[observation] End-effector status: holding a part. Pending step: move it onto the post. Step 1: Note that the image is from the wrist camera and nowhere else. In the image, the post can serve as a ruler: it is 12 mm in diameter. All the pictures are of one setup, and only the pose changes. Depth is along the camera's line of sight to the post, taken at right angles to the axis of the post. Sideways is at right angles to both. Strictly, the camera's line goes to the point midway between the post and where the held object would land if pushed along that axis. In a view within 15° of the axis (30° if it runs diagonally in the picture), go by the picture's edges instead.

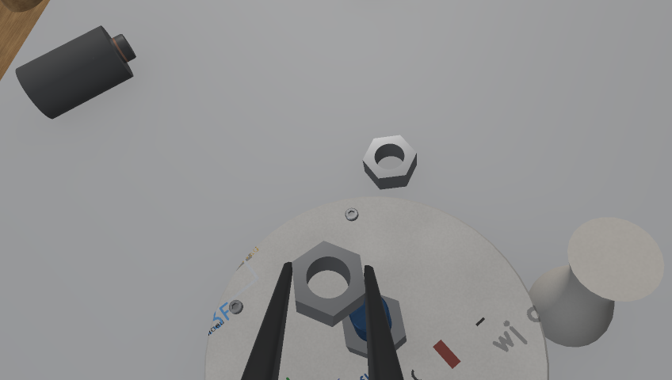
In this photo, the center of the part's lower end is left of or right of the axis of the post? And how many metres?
Left, 0.008 m
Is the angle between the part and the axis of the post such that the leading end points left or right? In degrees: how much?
Left, 10°
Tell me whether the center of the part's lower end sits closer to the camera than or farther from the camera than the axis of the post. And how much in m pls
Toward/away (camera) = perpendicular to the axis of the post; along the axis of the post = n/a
Farther, 0.009 m
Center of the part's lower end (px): (327, 290)
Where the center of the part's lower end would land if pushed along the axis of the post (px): (330, 295)
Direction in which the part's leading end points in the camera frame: [-0.03, 0.52, 0.86]

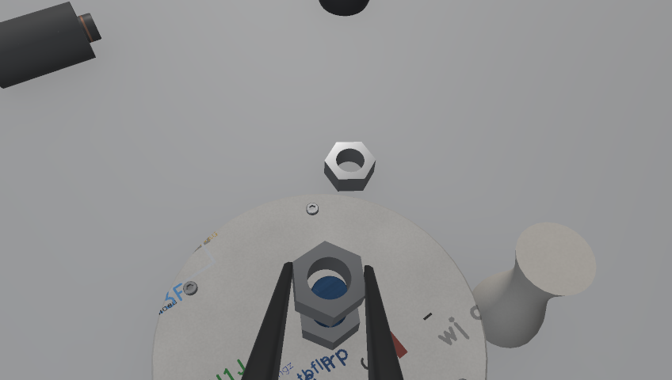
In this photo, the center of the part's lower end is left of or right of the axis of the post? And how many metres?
Left, 0.001 m
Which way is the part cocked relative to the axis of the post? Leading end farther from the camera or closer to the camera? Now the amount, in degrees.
Farther, 2°
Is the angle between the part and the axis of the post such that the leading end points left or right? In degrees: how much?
Left, 4°
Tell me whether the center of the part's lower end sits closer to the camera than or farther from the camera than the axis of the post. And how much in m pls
Closer, 0.002 m
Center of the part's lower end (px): (326, 289)
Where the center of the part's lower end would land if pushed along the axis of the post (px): (325, 298)
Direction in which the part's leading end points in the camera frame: [-0.10, 0.48, 0.87]

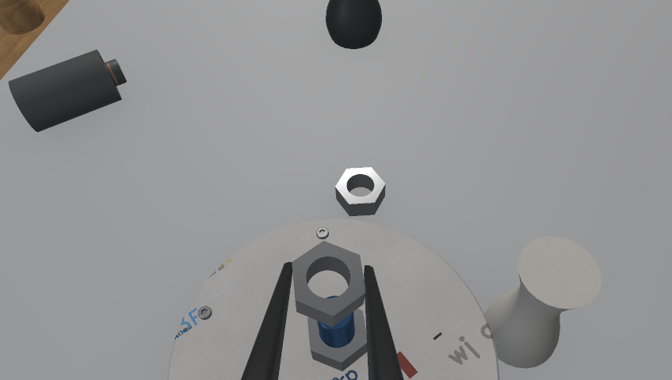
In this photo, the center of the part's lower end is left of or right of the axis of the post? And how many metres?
Left, 0.001 m
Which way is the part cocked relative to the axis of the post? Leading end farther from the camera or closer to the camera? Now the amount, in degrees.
Farther, 4°
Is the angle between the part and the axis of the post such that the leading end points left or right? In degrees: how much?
Left, 4°
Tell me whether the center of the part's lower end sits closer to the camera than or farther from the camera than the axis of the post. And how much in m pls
Farther, 0.001 m
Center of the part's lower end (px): (327, 290)
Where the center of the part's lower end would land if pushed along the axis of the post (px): (330, 309)
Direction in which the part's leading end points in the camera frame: [-0.03, 0.52, 0.86]

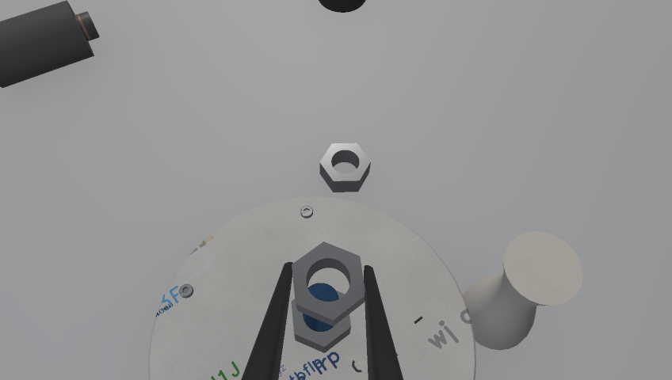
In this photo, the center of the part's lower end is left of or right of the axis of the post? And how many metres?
Right, 0.002 m
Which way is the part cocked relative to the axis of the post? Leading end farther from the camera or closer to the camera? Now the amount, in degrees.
Farther, 5°
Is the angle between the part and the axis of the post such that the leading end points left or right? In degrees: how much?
Right, 1°
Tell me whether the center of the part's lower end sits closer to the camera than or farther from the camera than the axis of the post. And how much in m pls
0.000 m
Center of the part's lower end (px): (328, 288)
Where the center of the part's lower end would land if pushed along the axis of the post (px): (328, 300)
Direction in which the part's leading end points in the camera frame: [0.00, 0.40, 0.92]

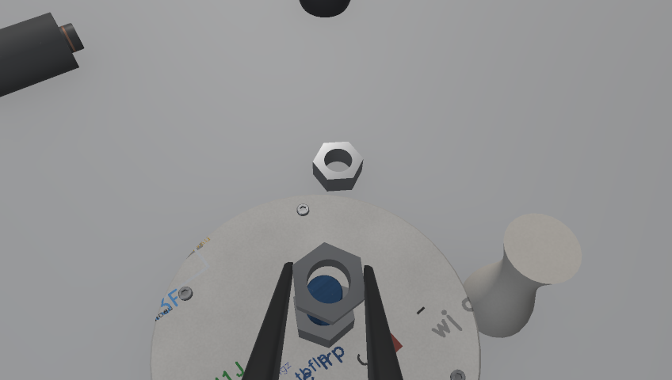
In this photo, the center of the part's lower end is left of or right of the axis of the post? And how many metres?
Right, 0.001 m
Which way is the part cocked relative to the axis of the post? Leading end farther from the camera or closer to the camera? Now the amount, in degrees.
Farther, 12°
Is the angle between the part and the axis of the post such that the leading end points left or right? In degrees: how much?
Left, 1°
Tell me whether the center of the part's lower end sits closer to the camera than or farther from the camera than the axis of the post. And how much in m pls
Closer, 0.002 m
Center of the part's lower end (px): (327, 286)
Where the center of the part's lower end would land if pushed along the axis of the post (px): (327, 298)
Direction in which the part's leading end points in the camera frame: [-0.04, 0.33, 0.94]

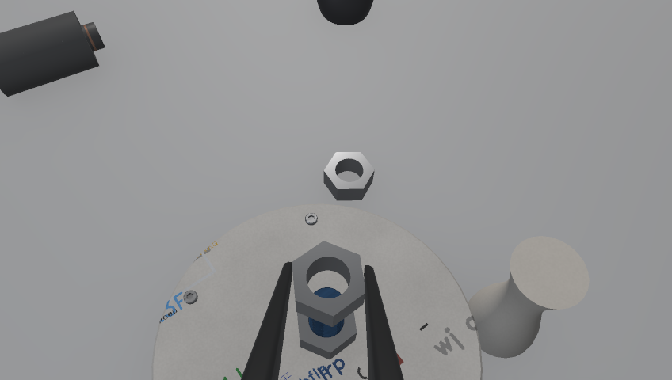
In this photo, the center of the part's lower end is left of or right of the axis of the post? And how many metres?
0.000 m
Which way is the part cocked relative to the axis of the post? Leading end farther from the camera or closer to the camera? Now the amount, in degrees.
0°
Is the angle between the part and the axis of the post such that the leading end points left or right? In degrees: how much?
0°
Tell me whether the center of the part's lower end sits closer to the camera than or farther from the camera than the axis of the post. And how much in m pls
0.000 m
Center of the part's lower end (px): (327, 290)
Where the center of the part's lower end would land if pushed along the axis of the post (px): (327, 304)
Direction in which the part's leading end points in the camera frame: [-0.03, 0.52, 0.86]

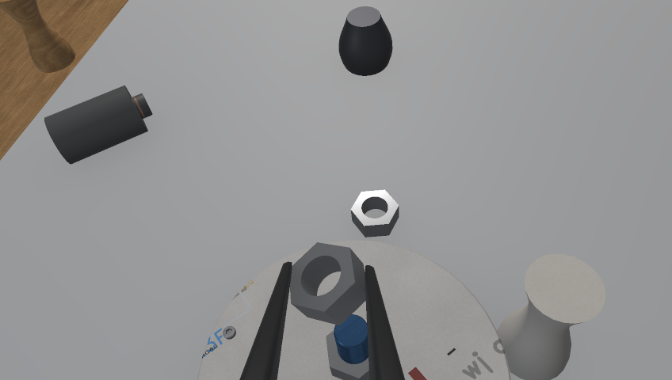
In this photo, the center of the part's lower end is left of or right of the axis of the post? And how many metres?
Left, 0.002 m
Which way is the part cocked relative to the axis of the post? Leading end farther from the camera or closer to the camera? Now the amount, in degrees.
Closer, 4°
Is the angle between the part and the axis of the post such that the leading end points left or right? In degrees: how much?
Right, 19°
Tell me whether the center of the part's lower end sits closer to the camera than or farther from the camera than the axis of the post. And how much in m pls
Farther, 0.001 m
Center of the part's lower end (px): (336, 290)
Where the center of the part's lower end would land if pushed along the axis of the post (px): (344, 328)
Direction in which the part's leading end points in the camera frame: [0.42, 0.56, 0.72]

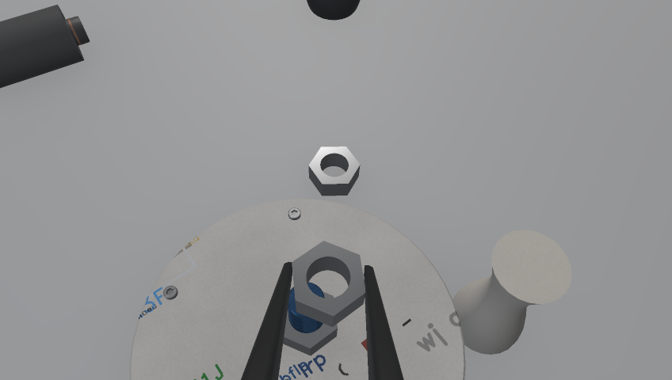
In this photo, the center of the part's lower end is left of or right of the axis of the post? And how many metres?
Right, 0.007 m
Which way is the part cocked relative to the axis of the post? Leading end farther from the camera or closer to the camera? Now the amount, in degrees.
0°
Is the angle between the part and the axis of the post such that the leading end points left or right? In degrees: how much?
0°
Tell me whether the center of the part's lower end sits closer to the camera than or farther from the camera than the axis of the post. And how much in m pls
Closer, 0.001 m
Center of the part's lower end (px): (327, 290)
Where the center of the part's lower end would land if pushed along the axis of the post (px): (327, 301)
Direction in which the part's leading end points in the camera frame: [-0.03, 0.52, 0.86]
